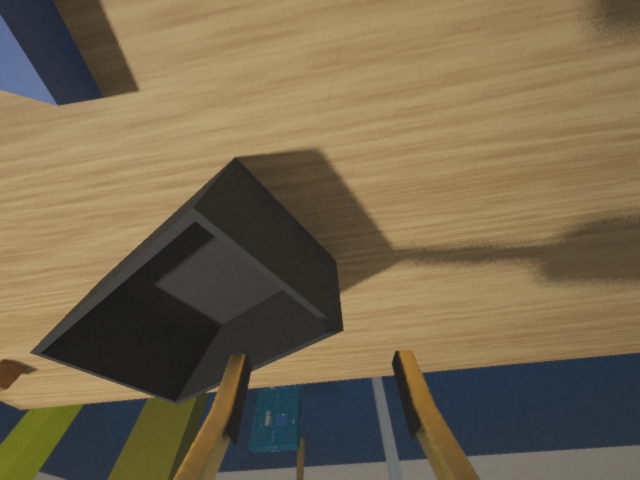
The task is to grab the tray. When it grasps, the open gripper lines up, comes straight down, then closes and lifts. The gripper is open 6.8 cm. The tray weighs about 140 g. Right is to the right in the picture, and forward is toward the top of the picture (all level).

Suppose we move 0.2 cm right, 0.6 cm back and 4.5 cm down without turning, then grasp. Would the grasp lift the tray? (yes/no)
yes
